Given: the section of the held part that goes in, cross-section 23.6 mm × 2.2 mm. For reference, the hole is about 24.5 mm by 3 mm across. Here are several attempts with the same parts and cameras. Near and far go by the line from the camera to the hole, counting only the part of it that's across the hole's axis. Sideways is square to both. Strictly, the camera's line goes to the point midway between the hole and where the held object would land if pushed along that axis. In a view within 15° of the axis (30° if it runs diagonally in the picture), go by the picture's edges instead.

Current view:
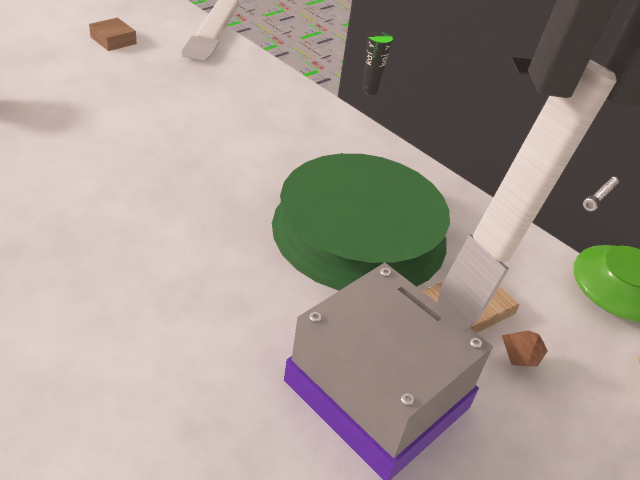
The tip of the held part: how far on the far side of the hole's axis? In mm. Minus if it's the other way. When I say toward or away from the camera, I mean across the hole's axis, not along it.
-5.4
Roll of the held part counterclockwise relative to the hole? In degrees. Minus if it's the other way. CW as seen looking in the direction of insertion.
-16
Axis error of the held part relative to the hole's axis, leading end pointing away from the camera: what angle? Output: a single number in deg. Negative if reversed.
-16
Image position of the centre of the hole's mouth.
[419, 303]

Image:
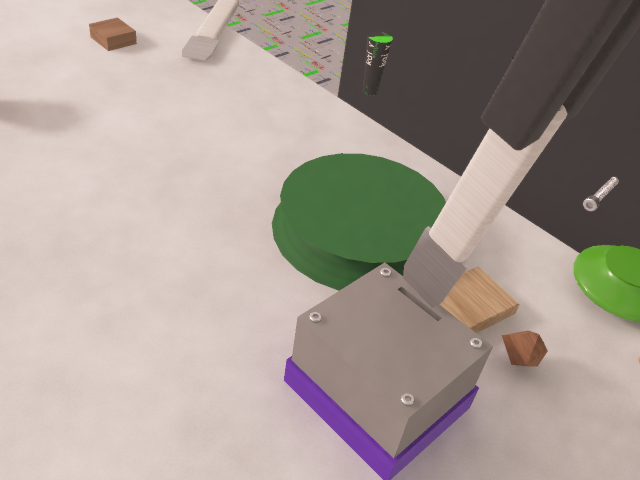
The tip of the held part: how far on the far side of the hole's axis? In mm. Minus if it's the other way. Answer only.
2.3
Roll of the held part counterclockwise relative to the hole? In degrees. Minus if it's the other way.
0
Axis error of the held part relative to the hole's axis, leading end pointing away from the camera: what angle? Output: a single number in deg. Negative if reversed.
9
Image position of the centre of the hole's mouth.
[419, 303]

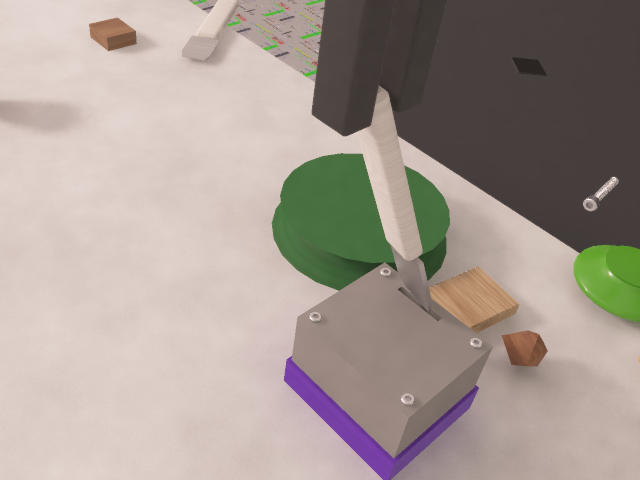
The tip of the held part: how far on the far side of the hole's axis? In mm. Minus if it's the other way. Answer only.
1.0
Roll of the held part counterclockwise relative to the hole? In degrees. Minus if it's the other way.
-14
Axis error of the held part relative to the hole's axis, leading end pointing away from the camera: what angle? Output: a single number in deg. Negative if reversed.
13
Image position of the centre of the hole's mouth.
[419, 303]

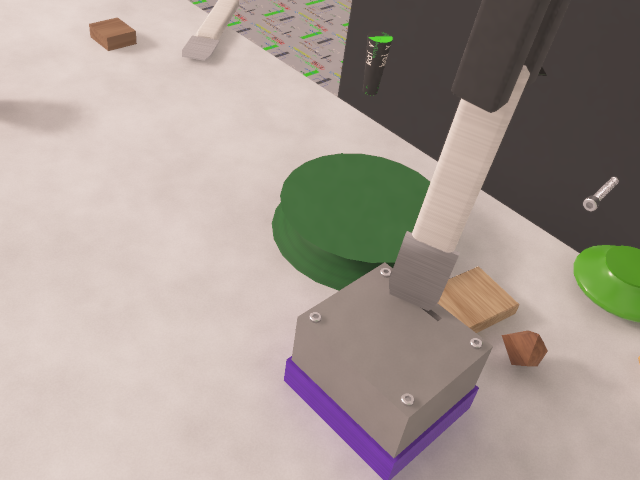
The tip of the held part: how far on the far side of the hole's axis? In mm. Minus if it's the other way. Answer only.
-2.7
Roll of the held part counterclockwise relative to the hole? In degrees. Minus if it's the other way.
24
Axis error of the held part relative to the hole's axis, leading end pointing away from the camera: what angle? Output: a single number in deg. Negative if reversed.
-2
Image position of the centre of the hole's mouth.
[419, 303]

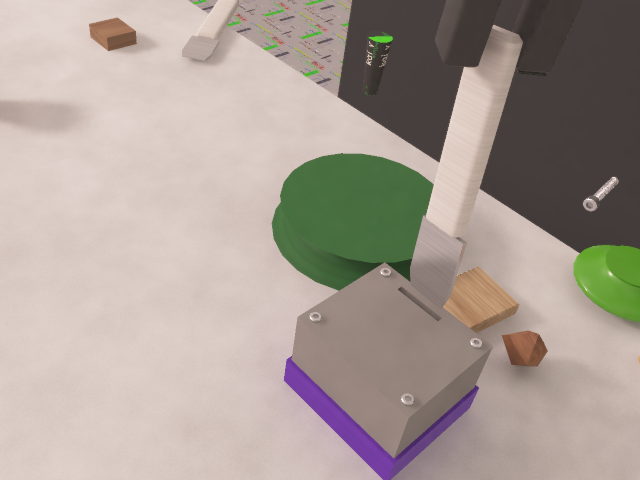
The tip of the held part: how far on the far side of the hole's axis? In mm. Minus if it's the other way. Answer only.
-1.4
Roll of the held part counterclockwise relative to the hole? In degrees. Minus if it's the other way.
-8
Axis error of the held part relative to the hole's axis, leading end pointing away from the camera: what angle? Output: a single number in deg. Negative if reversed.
-9
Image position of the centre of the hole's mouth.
[419, 303]

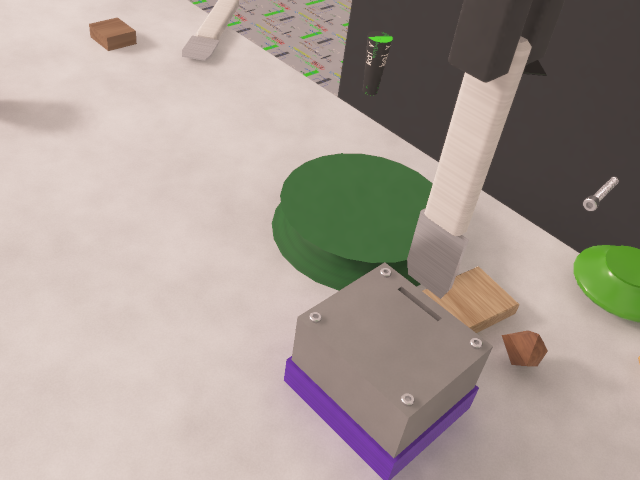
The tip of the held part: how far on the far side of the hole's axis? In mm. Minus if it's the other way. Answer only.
0.0
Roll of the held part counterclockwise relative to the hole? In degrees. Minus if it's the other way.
0
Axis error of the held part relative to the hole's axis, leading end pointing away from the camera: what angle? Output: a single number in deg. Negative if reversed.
0
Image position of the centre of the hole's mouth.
[419, 303]

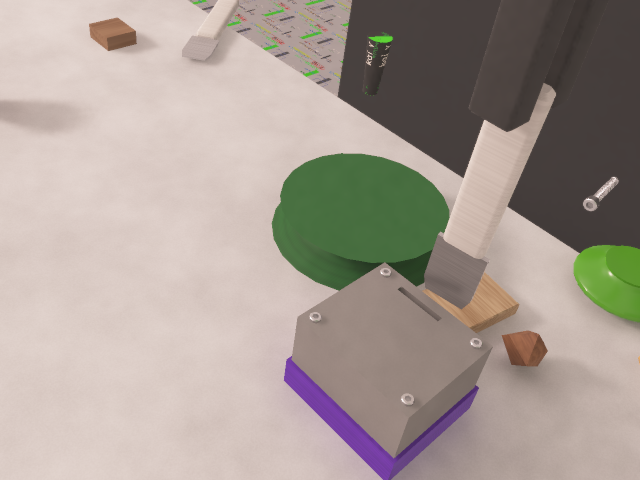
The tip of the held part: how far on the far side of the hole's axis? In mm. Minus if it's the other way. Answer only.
6.4
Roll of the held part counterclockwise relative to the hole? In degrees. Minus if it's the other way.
11
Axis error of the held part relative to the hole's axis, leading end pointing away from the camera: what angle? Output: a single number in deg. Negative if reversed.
7
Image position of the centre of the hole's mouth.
[419, 303]

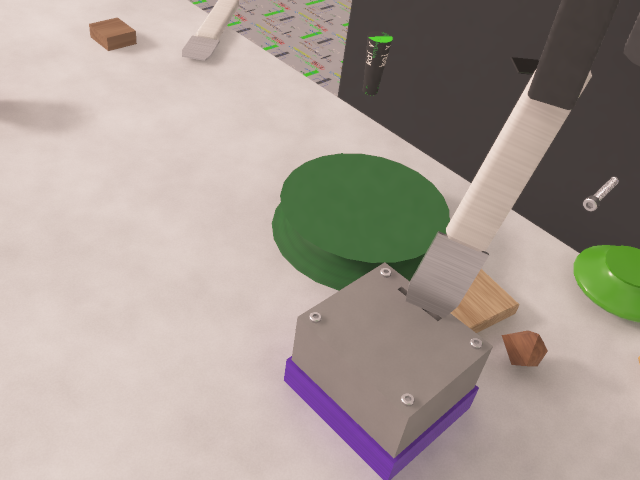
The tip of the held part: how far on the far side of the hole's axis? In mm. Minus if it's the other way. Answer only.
-5.3
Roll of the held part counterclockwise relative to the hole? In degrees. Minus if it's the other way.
36
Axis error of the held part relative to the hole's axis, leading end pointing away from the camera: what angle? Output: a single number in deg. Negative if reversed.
-18
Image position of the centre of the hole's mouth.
[419, 303]
